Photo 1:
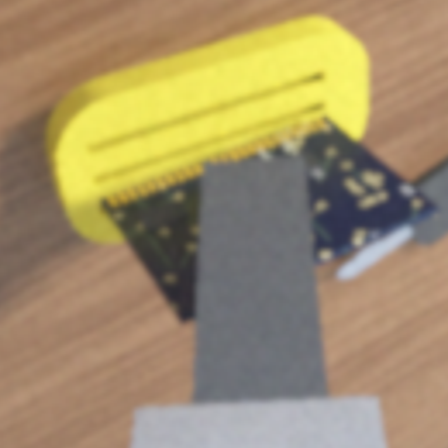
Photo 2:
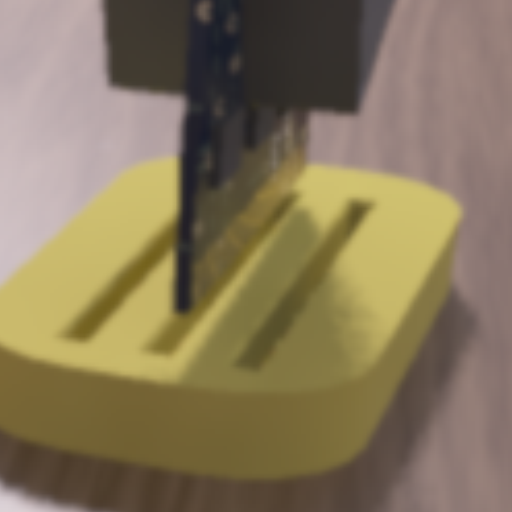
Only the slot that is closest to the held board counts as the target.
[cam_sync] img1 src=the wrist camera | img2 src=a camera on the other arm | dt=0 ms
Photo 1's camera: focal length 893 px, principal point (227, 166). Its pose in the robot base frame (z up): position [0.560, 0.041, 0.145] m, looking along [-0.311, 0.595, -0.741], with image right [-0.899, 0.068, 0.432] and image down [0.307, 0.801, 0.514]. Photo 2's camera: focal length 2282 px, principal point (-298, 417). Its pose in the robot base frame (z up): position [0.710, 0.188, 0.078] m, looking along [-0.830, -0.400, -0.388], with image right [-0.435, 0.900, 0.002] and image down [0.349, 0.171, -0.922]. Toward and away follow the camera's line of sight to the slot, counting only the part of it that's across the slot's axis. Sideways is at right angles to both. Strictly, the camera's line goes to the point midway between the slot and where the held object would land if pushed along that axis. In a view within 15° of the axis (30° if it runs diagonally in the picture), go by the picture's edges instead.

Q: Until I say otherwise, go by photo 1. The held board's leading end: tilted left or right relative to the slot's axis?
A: Left
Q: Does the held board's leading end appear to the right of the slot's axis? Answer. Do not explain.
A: No
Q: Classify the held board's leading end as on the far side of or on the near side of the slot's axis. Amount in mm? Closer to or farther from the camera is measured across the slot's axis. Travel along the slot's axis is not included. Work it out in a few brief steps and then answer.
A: Photo 1: leading end at (217, 157), slot at (214, 142)
Photo 2: leading end at (244, 236), slot at (230, 264)
Let g be the gap along the axis, d the offset away from photo 1's camera, and s the offset to the right in photo 1
s ≈ -1.3 mm
In photo 1 it looks 2.7 mm out along the axis: 0.65 g + 0.76 d = 2.7
In photo 2 it looks 2.7 mm out along the axis: 0.95 g + 0.09 d + 0.31 s = 2.7
Solving: g = 3.2 mm, d = 0.8 mm
=> 0.8 mm to the far side
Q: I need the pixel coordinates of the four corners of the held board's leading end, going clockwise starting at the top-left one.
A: (101, 196), (323, 114), (323, 120), (103, 203)
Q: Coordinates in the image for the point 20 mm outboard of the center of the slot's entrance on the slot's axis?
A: (259, 196)
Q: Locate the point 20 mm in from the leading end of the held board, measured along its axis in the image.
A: (266, 208)
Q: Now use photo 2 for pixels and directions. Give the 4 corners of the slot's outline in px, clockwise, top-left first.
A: (279, 189), (301, 192), (169, 355), (143, 350)
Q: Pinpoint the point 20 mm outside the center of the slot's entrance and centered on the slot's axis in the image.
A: (250, 55)
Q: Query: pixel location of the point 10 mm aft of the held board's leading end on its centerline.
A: (252, 131)
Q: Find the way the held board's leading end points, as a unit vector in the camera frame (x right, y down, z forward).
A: [0.01, 0.93, 0.36]
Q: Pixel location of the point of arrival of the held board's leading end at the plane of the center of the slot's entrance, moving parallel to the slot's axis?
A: (241, 268)
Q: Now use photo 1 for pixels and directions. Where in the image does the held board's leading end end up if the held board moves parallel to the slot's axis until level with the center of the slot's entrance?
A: (211, 149)
